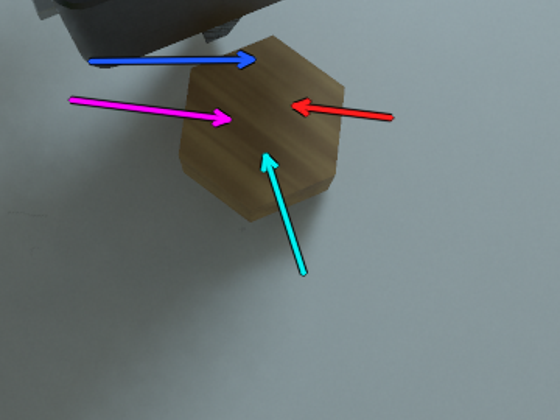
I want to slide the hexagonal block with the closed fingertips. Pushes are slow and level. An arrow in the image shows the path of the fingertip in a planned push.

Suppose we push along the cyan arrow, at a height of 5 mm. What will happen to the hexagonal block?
It slides along with almost no turn.
